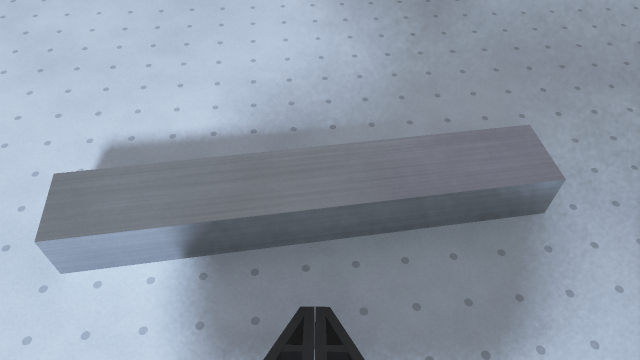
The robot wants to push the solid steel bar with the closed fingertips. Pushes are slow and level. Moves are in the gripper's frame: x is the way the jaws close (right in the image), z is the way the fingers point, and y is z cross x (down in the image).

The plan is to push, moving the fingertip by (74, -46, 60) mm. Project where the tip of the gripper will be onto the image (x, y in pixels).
(500, 146)

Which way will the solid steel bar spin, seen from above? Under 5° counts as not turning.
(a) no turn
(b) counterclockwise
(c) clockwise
b
